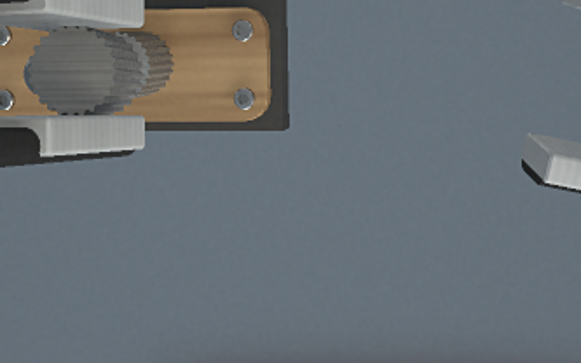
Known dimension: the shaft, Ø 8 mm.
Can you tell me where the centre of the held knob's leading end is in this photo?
(102, 74)
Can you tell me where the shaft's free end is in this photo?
(41, 74)
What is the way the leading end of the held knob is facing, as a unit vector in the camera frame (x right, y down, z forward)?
[0.13, -0.02, 0.99]
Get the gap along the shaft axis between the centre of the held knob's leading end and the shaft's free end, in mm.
1.0
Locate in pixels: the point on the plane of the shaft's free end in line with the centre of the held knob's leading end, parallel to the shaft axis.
(104, 73)
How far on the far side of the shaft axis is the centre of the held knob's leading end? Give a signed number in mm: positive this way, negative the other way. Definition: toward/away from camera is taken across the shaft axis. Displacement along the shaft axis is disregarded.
-12.9
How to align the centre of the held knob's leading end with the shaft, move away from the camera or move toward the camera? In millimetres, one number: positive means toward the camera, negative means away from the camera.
-12.9
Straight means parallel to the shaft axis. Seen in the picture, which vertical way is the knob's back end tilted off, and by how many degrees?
Up, 4°
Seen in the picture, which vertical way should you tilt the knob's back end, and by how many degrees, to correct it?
Down, 4°
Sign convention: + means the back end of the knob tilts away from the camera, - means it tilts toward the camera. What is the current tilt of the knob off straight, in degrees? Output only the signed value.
-5
